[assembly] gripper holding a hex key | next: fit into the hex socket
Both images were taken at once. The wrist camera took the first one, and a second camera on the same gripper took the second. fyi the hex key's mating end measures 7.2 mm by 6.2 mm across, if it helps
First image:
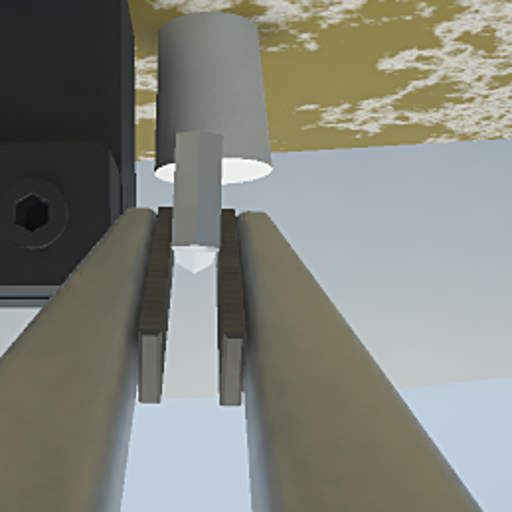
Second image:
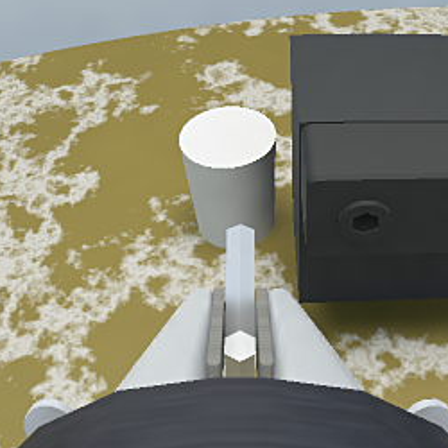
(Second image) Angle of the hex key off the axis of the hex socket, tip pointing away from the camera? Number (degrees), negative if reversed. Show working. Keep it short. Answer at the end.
Tip at [240, 233]
30 mm back along its center line: [240, 342]
If it were straight, that would be at [240, 341]
The difference has a component of 0.9 px away from the camera
At about 2.69 px/mm, that's 0.9 / 2.69 = 0.3 mm
Its rear end leans asin(0.3 / 30) = 1° that way, so its tip points towards the camera
Final answer: -1
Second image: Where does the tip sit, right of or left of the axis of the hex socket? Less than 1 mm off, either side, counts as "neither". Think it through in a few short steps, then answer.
Tip at [240, 233], hex socket at [365, 223]
Gap along the axis ≈ 10.8 mm
Pushed straight in, it lands at [240, 200]
Its miss has a component of 122.9 px left
Scale that way ≈ 4.03 px/mm
Offset = 122.9 / 4.03 = 30.5 mm
Final answer: left
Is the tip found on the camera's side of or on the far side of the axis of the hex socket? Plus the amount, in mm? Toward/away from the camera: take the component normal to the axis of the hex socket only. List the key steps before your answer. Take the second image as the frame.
The second image: tip at [240, 233], hex socket at [365, 223]
The first image: tip at [194, 253], hex socket at [31, 212]
Let g be the gap along the axis, d the offset away from the second image's camera, and s the offset to the right in the second image
s ≈ -30.5 mm
In the second image it looks -2.5 mm out along the axis: 0.74 g + 0.67 d + 0.08 s = -2.5
In the first image it looks -12.1 mm across the axis (down is positive): -0.73 d + 0.68 s = -12.1
Solving: g = 10.6 mm, d = -11.8 mm
Final answer: camera's side, 11.8 mm
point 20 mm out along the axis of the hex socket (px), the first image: [7, 192]
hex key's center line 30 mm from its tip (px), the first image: [196, 225]
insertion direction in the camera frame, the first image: [-0.01, 0.25, 0.97]
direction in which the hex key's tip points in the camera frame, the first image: [-0.01, 0.26, 0.97]
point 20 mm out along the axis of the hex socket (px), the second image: [375, 285]
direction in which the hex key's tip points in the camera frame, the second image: [0.00, -0.83, 0.56]
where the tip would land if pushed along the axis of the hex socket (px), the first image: [194, 260]
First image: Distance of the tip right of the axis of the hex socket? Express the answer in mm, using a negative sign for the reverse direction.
+31.5
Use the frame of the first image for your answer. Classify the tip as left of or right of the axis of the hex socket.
right
